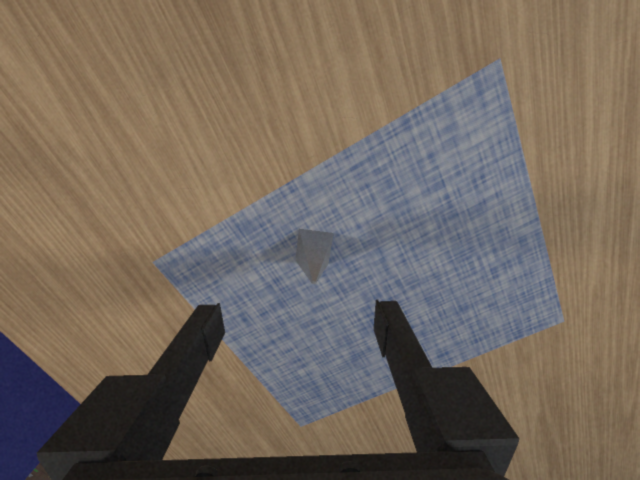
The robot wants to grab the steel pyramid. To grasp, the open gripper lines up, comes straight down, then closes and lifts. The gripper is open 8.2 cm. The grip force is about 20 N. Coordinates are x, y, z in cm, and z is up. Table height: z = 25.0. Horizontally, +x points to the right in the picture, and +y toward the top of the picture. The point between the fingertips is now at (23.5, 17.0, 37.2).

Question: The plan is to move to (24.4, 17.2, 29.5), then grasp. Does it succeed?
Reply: Yes
